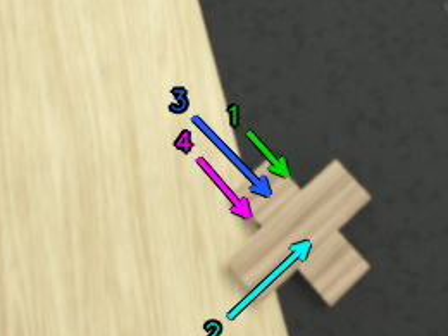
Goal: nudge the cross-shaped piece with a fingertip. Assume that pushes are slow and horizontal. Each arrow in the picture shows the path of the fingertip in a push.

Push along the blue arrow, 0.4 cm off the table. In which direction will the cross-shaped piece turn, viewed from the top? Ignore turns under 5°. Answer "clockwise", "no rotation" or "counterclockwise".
no rotation
